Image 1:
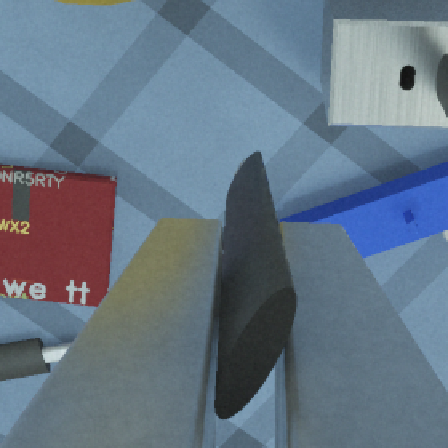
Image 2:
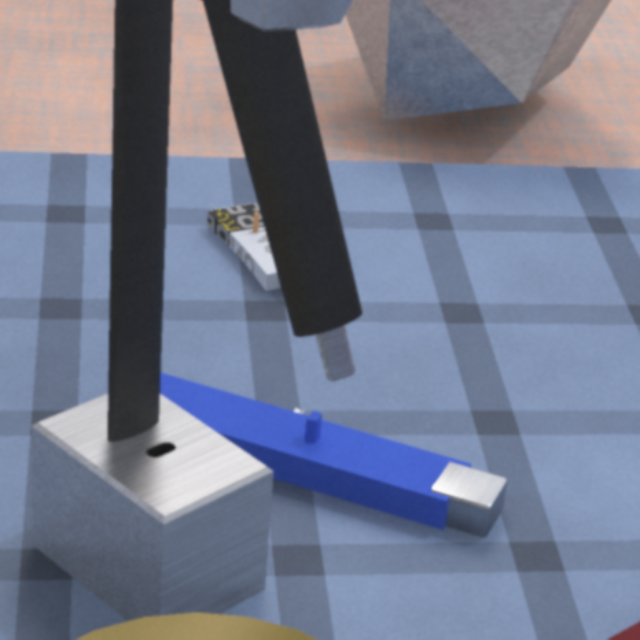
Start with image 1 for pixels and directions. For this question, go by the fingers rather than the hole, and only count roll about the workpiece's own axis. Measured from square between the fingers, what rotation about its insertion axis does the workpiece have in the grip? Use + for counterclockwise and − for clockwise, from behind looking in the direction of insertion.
-28°
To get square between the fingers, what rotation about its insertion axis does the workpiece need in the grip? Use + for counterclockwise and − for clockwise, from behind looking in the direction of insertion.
28°
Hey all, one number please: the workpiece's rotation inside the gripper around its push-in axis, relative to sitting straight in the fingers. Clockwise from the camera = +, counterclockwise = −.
28°
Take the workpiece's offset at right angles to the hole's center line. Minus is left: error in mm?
-27.6 mm
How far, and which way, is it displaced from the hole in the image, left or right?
27.6 mm left
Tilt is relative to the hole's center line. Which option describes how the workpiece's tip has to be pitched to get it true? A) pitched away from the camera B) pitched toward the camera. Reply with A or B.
B
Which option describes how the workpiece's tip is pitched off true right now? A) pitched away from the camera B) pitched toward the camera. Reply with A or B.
A
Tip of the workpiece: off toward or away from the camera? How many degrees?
Away, 18°
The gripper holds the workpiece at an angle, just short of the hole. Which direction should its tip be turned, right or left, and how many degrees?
Right, 5 degrees
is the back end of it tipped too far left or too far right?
right
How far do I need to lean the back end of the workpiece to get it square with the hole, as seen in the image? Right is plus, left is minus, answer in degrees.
-5°
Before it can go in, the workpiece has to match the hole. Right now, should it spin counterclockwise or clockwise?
counterclockwise
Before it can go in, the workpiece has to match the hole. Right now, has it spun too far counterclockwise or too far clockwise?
clockwise
